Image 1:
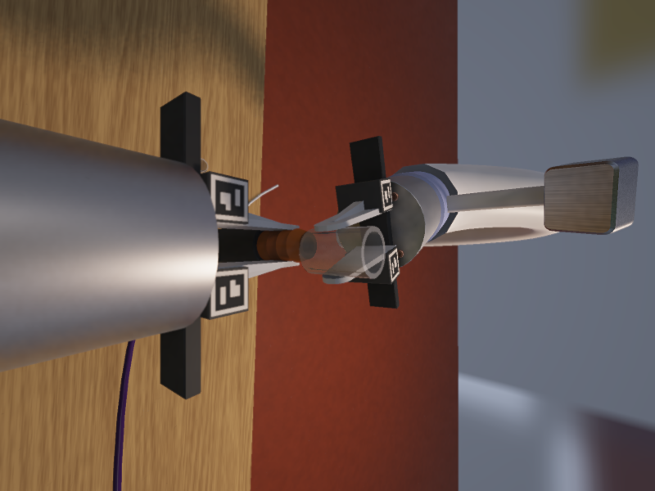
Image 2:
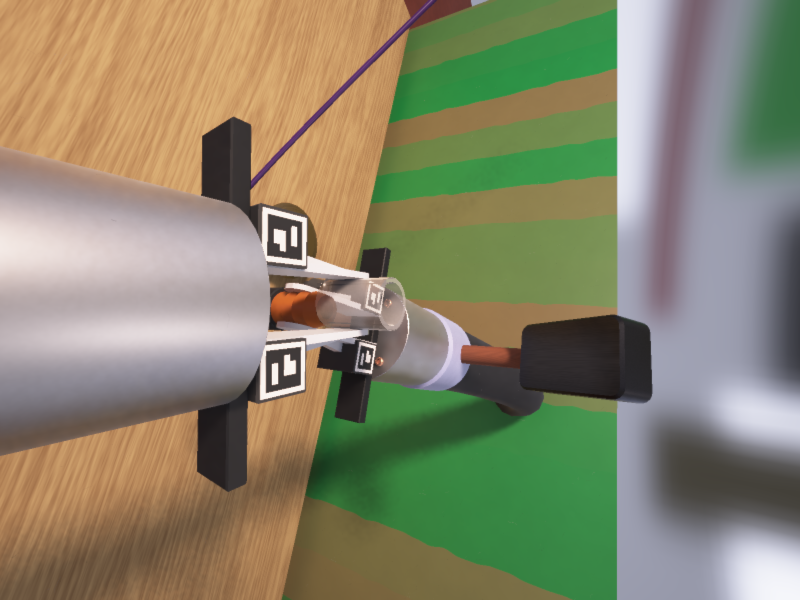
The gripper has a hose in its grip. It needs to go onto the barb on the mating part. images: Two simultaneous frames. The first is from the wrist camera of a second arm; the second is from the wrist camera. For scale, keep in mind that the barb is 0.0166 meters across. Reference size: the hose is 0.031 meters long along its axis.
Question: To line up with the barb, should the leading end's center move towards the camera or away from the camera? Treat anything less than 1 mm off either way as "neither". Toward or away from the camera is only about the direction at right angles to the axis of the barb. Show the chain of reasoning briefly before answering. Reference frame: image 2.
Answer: Image 2: leading end at (332, 303), barb at (326, 309)
Image 1: leading end at (313, 251), barb at (308, 245)
Let g be the gap along the axis, d the offset away from image 2's camera, and s the offset downward in image 2
s ≈ -2.7 mm
In image 2 it looks 2.2 mm out along the axis: 0.73 g + 0.68 d + 0.01 s = 2.2
In image 1 it looks 2.6 mm out along the axis: 0.76 g - 0.63 d - 0.15 s = 2.6
Solving: g = 3.0 mm, d = 0.1 mm
Final answer: neither
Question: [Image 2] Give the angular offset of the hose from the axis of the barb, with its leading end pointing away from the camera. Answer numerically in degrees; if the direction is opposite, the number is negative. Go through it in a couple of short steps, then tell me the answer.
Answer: If it were straight, the hose would be seen about 48° from end-on
It's seen about 48° from end-on
Its back end leans 48 - 48 = 0°
Final answer: 0
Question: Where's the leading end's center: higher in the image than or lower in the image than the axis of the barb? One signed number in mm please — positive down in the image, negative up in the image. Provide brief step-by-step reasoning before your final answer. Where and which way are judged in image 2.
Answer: Leading end at (332, 303), barb at (326, 309)
Gap along the axis ≈ 2.9 mm
Pushed straight on, it lands at (327, 303)
Its miss has a component of 6.1 px up in the image
Scale that way ≈ 2.27 px/mm
Offset = 6.1 / 2.27 = 2.7 mm
Final answer: -2.7
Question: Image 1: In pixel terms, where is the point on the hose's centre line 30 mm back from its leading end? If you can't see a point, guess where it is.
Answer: (372, 252)
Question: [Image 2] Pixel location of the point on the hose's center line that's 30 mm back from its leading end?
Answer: (390, 304)
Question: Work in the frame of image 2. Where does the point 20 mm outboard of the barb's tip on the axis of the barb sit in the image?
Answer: (363, 310)
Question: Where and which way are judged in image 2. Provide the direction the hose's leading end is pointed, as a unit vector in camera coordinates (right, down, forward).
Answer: [-0.86, 0.00, 0.51]
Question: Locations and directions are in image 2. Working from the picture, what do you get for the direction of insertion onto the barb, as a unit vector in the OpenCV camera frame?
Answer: [-0.86, 0.00, 0.51]
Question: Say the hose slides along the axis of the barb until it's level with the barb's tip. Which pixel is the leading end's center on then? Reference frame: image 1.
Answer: (309, 251)
